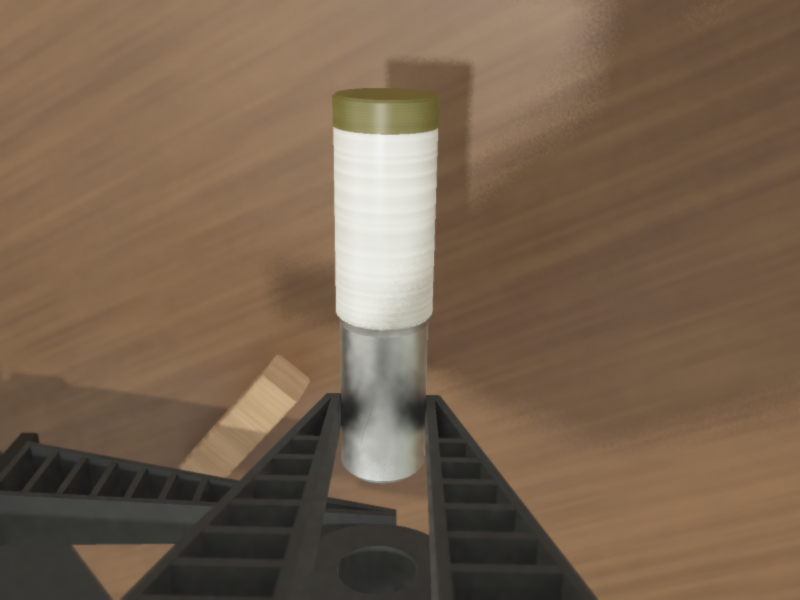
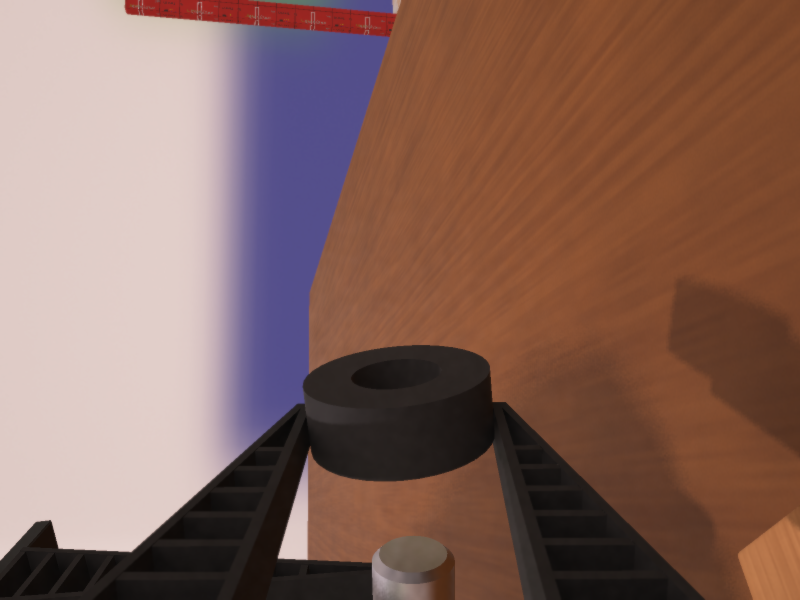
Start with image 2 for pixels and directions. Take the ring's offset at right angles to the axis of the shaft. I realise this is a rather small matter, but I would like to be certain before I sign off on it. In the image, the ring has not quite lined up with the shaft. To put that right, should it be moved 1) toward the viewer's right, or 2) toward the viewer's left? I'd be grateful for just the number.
1

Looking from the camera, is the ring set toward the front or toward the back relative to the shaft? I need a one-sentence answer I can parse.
It is set toward the front.

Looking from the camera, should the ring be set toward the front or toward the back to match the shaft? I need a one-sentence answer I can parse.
It should be set toward the back.

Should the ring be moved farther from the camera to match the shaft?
Yes

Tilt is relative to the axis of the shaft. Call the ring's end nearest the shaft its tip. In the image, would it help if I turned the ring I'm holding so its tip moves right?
No
